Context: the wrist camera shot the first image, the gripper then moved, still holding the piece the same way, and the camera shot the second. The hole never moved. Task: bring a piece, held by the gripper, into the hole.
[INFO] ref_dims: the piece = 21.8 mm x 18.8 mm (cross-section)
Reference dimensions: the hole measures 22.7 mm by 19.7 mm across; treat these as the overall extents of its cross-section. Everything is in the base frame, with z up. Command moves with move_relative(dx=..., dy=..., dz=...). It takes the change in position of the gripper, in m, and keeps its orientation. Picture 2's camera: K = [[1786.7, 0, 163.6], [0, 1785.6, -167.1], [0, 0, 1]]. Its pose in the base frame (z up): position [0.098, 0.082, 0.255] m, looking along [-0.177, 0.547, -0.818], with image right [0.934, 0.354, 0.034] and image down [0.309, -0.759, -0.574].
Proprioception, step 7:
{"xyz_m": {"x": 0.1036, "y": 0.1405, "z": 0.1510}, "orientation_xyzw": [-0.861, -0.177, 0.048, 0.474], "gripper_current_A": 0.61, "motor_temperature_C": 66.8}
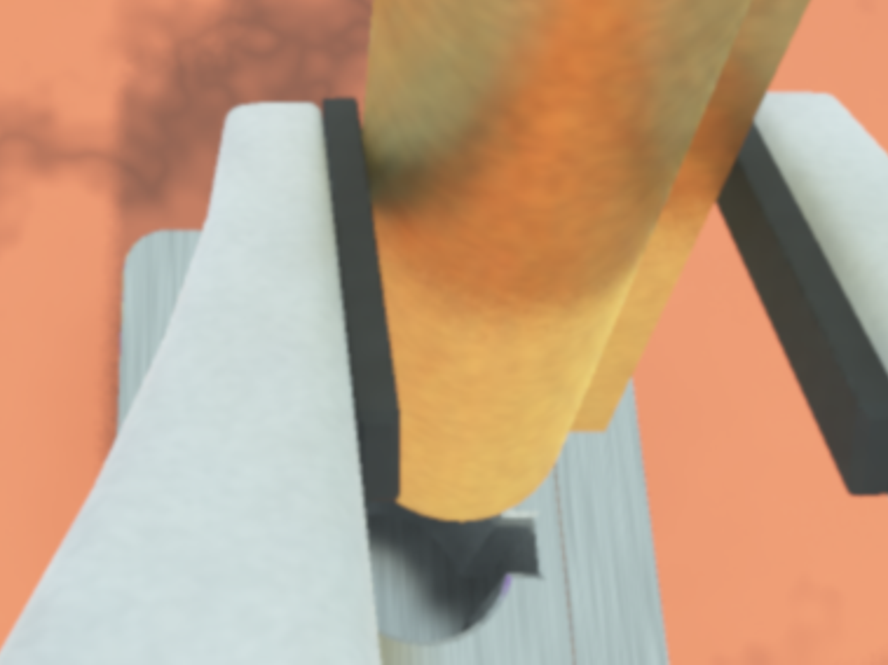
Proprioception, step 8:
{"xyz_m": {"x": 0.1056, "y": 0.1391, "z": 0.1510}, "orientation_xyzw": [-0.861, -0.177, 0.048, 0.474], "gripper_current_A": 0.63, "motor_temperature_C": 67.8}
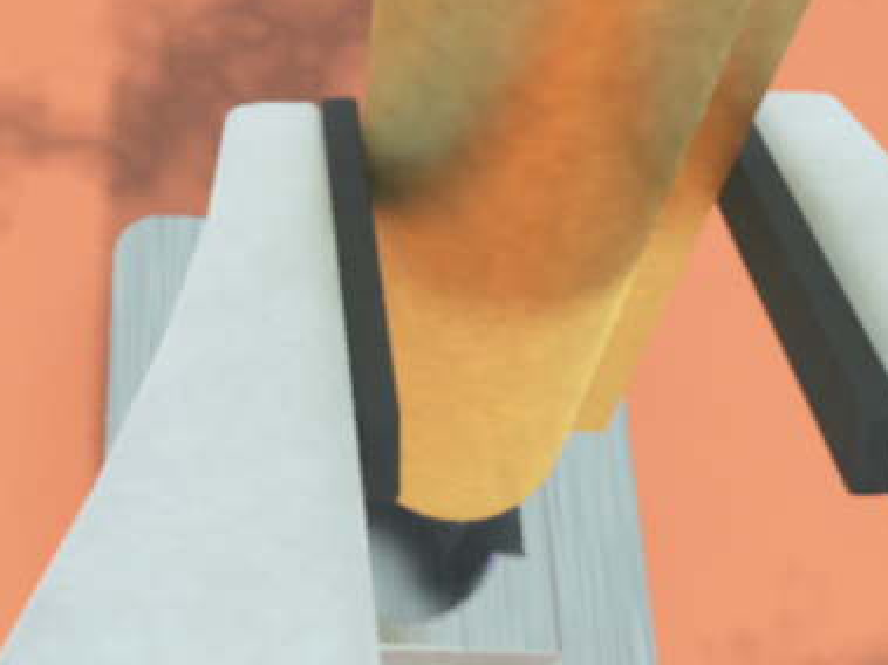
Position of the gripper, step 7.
{"x": 0.1036, "y": 0.1405, "z": 0.1510}

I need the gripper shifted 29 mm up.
move_relative(dx=0.0000, dy=0.0000, dz=0.0290)
